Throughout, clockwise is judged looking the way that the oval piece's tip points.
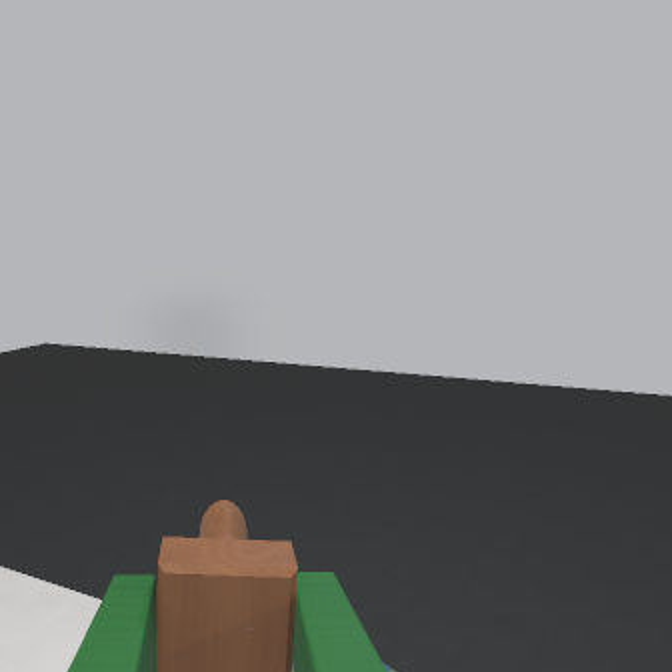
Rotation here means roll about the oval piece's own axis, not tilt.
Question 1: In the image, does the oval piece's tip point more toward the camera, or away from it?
away
